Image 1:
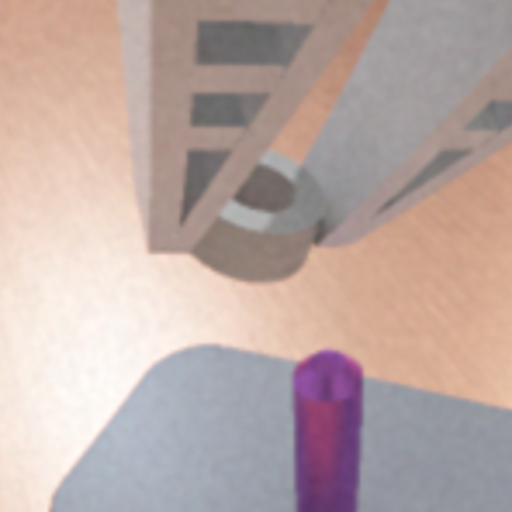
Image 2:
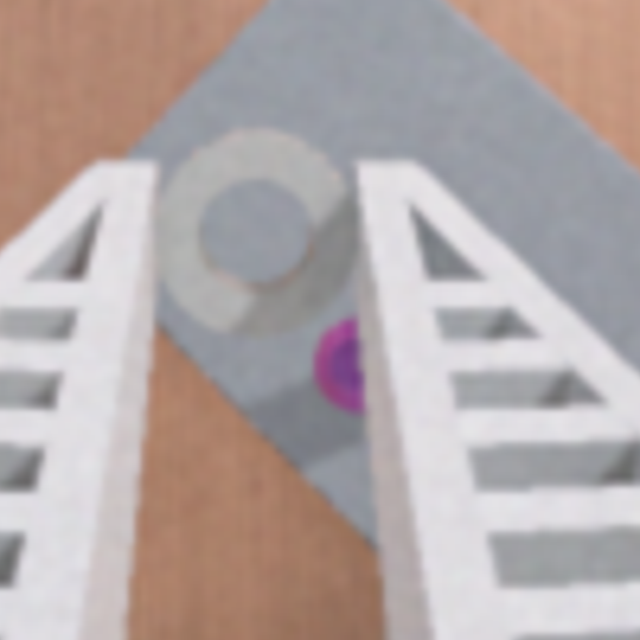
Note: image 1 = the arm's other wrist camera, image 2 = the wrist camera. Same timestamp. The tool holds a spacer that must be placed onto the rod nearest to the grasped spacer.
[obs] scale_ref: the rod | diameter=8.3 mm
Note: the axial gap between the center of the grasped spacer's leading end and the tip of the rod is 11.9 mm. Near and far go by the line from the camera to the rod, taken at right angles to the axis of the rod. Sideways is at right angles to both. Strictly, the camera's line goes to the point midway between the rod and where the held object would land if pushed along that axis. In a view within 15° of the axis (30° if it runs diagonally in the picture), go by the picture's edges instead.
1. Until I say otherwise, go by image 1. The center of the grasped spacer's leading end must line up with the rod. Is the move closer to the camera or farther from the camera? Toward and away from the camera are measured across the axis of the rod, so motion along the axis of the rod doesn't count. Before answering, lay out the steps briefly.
Image 1: leading end at (242, 237), rod at (327, 362)
Image 2: leading end at (256, 226), rod at (354, 364)
Let g be the gap along the axis, d the offset away from image 1's camera, and s the offset to the right in image 1
s ≈ -8.6 mm
In image 1 it looks 14.1 mm out along the axis: 0.74 g + 0.67 d + 0.04 s = 14.1
In image 2 it looks -10.5 mm across the axis (down is positive): -0.96 d + 0.29 s = -10.5
Solving: g = 12.0 mm, d = 8.3 mm
Answer: closer
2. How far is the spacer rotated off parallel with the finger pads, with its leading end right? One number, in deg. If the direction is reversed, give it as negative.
0
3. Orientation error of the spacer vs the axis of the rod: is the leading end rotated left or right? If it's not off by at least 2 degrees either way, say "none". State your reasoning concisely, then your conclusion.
Leading end at (242, 237)
10 mm back along its center line: (263, 164)
If it were straight, that would be at (230, 158)
The difference has a component of 32.0 px right
At about 9.37 px/mm, that's 32.0 / 9.37 = 3.4 mm
Its tail end leans asin(3.4 / 10) = 20° that way, so its leading end points left
Answer: left
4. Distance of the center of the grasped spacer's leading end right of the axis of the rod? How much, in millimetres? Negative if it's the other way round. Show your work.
Leading end at (242, 237), rod at (327, 362)
Gap along the axis ≈ 11.9 mm
Pushed straight on, it lands at (251, 320)
Its miss has a component of 73.1 px left
Scale that way ≈ 8.54 px/mm
Offset = 73.1 / 8.54 = 8.6 mm
Answer: -8.6
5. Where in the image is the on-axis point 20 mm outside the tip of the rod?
(320, 207)
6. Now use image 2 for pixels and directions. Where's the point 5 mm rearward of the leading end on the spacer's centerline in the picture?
(256, 233)
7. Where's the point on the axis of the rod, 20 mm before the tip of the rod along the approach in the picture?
(289, 361)
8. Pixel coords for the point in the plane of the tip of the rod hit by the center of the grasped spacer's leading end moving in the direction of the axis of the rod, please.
(296, 240)
